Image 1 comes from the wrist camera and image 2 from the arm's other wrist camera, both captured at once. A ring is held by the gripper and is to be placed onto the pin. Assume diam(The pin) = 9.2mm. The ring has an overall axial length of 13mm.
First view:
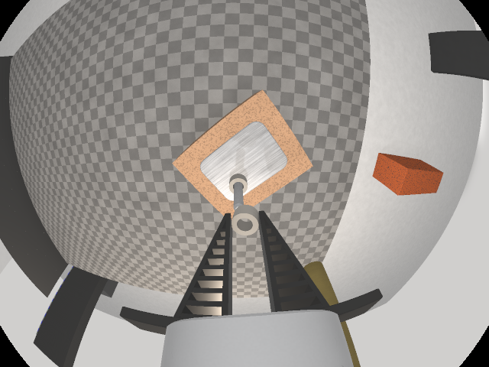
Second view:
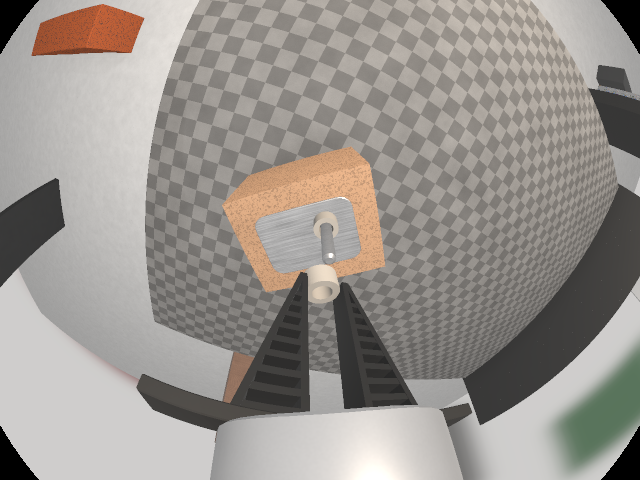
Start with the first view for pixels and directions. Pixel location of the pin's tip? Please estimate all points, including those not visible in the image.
[238, 209]

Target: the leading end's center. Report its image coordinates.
[246, 215]

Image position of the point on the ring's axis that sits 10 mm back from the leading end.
[245, 222]

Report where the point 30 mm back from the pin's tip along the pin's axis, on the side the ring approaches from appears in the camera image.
[239, 232]

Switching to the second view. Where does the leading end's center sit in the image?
[319, 276]

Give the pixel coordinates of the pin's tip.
[329, 260]

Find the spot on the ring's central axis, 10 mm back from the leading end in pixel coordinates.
[321, 289]

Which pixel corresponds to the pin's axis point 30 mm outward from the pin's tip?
[332, 293]

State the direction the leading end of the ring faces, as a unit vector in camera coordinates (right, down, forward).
[-0.13, -0.61, 0.78]

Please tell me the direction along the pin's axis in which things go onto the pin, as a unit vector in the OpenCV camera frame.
[-0.03, -0.52, 0.85]

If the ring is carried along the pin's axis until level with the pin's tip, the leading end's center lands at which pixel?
[318, 262]

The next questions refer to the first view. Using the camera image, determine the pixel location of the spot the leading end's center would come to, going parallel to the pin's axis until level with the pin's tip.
[245, 205]

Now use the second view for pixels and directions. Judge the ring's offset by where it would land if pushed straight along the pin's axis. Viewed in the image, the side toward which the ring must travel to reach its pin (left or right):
Right

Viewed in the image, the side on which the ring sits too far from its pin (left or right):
Left

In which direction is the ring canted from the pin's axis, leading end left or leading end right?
left

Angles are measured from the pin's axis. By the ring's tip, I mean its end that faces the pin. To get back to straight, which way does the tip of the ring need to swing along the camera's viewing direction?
Away from the camera

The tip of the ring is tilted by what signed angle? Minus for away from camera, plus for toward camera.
+7.4°

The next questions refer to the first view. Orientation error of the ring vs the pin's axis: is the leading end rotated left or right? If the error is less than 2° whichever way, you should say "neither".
right

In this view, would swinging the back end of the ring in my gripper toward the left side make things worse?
Yes
